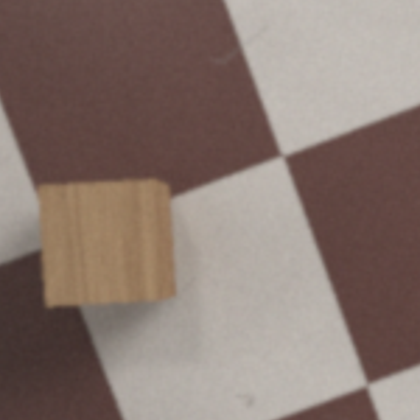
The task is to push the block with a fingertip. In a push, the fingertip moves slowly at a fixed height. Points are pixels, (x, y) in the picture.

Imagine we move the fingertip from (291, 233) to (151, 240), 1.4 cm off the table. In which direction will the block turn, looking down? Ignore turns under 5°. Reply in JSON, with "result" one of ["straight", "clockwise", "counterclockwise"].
{"result": "straight"}
